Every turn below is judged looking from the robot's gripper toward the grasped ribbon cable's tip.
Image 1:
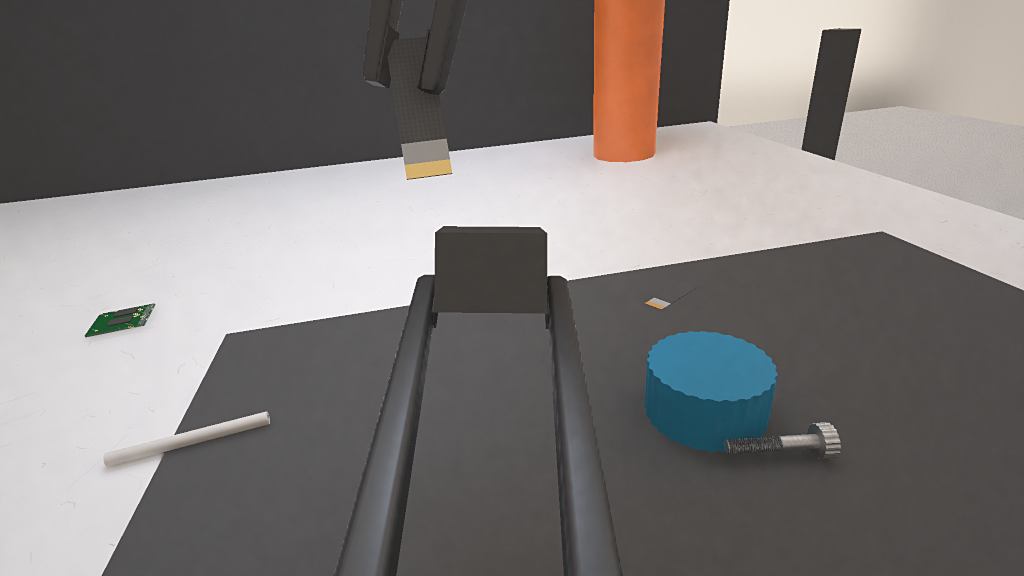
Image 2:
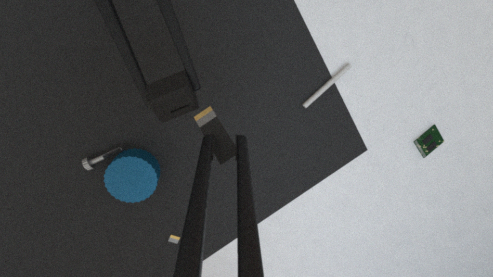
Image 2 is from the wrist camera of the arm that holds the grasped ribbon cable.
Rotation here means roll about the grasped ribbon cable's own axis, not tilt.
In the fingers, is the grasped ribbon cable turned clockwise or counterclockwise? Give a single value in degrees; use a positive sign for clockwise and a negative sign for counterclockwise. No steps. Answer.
-23
